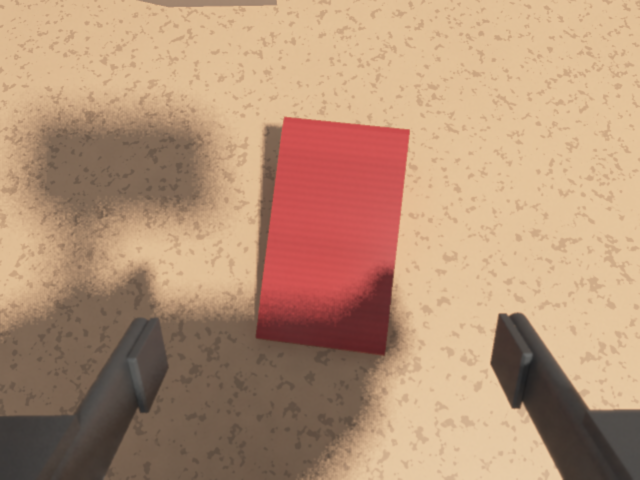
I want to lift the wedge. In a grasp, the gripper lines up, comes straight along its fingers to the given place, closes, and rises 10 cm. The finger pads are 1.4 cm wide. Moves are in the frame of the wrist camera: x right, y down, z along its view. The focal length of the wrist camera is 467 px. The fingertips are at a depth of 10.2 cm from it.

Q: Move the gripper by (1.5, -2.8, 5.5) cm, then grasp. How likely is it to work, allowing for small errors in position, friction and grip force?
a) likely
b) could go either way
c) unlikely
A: b

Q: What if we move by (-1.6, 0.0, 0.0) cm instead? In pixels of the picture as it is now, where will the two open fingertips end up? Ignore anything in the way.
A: (94, 343) and (421, 339)

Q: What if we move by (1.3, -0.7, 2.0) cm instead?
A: (237, 300) and (513, 296)
